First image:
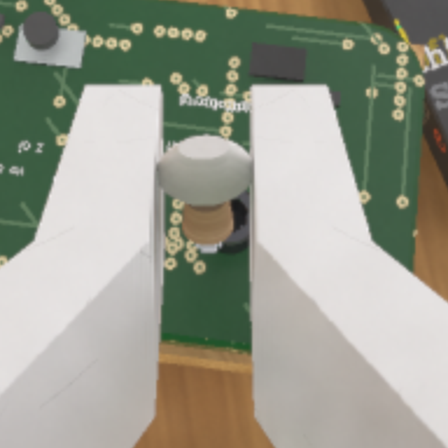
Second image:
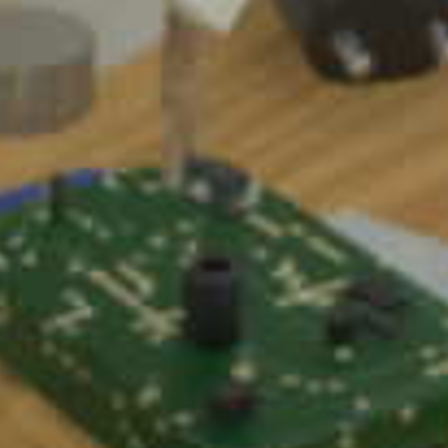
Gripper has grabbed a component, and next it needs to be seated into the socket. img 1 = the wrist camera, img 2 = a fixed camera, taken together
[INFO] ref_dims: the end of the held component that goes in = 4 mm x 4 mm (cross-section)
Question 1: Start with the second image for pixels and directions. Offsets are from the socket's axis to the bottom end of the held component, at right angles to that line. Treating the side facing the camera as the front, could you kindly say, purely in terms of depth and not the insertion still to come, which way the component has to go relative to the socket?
Toward the back

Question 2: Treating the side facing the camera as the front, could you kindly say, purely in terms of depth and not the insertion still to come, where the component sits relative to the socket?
In front of it

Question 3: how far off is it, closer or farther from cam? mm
closer, 1.1 mm

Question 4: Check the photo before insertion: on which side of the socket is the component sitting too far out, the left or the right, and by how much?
The left, 5.7 mm

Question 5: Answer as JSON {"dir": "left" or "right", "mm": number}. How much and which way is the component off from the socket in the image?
{"dir": "left", "mm": 5.7}
